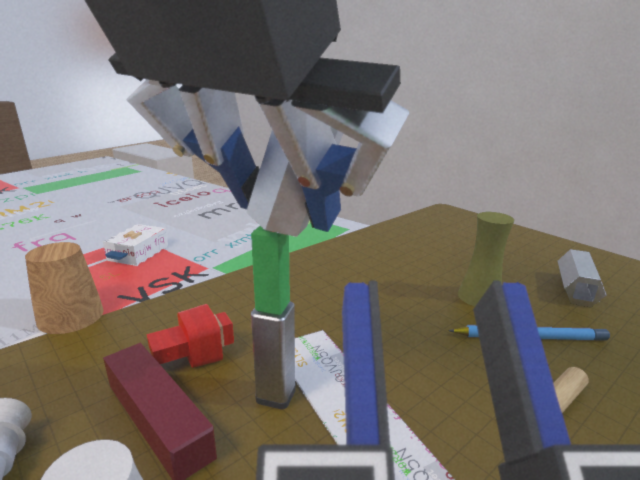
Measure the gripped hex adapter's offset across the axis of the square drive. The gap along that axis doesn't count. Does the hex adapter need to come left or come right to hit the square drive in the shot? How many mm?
Left, 3 mm
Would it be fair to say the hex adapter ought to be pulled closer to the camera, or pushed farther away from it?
pushed
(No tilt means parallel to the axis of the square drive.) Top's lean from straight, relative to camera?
5° toward the camera.
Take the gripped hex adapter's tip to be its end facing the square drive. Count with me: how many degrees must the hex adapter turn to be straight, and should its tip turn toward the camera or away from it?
5 degrees, toward the camera.
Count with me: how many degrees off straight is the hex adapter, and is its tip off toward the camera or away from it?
5 degrees, away from the camera.
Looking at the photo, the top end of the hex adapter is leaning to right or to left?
right
